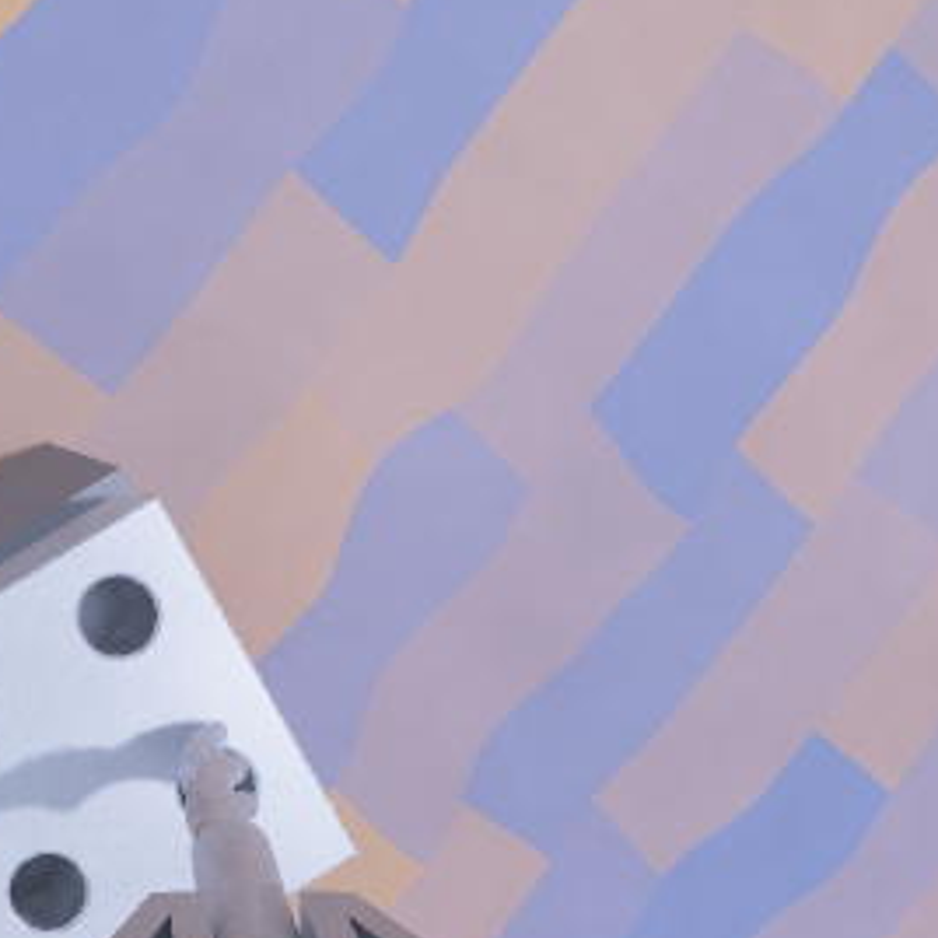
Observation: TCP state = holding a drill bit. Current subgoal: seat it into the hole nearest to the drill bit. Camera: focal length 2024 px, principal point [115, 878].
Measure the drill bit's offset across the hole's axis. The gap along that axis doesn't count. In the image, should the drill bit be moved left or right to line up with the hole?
Right
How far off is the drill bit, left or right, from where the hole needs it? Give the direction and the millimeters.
1.8 mm left
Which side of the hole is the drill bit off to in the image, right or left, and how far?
Left, 1.8 mm
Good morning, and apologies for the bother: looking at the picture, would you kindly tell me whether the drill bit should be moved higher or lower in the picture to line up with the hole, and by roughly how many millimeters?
Lower, by 5.3 mm
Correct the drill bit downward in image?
Yes
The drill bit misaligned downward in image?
No
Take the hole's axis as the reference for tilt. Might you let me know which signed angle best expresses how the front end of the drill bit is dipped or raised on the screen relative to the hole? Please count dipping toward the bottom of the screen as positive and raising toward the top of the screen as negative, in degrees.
-5°
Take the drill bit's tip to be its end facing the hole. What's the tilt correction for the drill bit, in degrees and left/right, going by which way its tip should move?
10° left
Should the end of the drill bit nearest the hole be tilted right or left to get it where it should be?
left
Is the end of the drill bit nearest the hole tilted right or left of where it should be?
right
